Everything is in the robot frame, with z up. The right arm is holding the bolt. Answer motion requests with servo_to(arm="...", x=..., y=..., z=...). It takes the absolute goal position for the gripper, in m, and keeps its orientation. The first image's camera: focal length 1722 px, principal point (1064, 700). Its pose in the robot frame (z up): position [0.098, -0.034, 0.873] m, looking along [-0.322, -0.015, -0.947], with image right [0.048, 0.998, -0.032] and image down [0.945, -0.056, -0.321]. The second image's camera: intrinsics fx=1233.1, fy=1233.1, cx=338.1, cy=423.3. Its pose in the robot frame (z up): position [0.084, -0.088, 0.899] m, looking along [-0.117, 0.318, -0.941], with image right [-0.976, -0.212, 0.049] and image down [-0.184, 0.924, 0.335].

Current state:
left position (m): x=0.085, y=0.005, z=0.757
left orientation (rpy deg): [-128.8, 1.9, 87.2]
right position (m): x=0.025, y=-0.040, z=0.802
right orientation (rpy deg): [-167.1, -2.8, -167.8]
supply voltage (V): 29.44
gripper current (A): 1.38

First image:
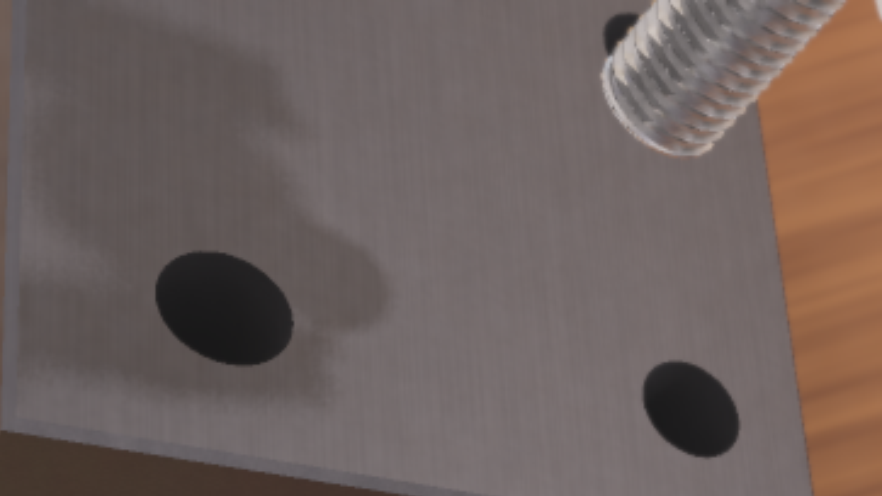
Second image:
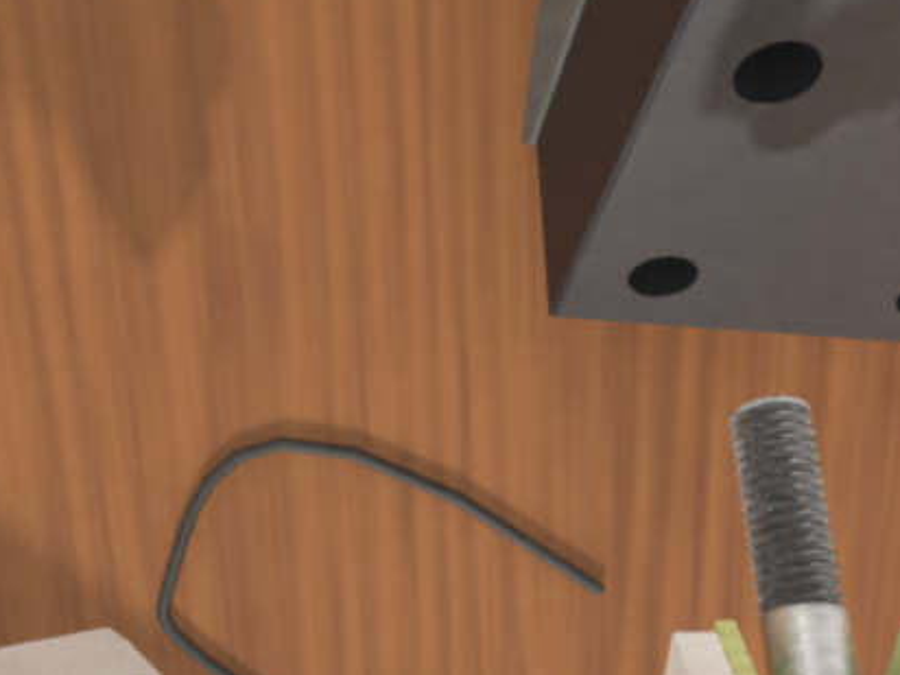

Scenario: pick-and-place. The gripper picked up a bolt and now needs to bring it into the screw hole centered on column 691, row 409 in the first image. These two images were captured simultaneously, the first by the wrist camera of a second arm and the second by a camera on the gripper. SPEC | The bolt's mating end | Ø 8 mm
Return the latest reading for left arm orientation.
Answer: [-128.8, 1.9, 87.2]
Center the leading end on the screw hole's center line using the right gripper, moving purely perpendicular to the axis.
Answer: servo_to(arm="right", x=0.025, y=-0.027, z=0.790)
